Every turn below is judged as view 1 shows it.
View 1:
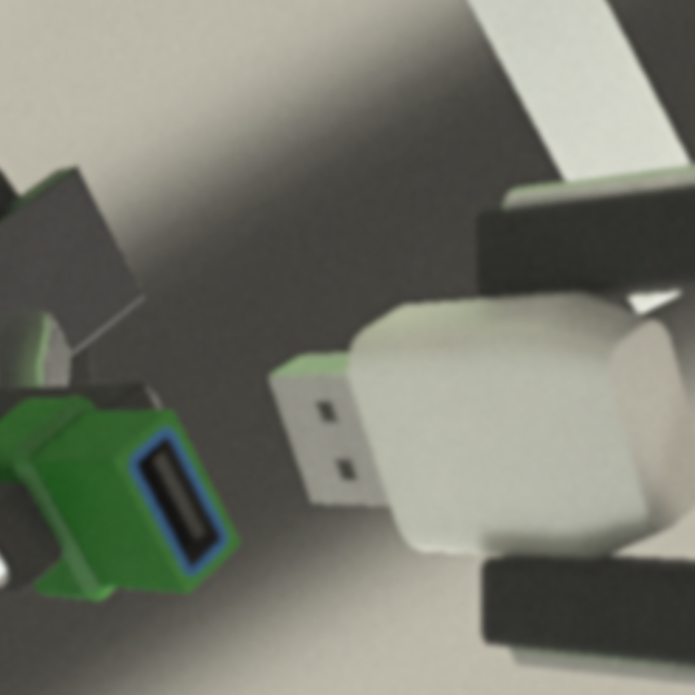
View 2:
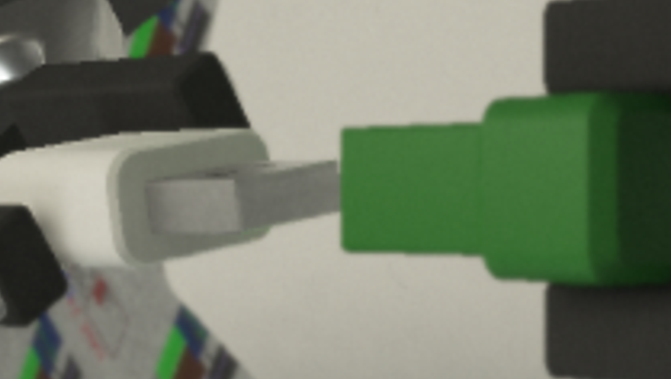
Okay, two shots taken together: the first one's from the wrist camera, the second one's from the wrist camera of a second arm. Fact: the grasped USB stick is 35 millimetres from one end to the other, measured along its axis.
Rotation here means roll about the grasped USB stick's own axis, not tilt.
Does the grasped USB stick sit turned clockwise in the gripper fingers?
No
